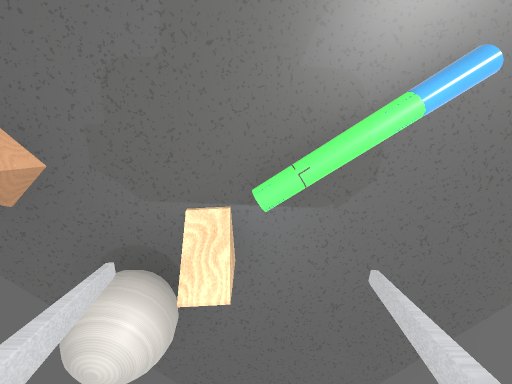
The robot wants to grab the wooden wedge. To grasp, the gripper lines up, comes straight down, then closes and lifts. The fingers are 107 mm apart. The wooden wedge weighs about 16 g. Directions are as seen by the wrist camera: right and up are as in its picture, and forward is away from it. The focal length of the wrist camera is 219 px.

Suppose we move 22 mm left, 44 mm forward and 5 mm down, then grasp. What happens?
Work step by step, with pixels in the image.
Open fingertips: [124, 252] and [298, 257]
Their height above the table: 16 mm
Way in: clear.
The fingers overlap it by 15 mm from their tips.
Width at the pads: 28 mm
Once gripped, the pads press on it head-on.
Weight: about 16 g
Center of mass: [209, 254], 2 mm horizontally from the middle of where it's gripped
The pads can hold that.
Answer: It's held firmly, and lifts cleanly.
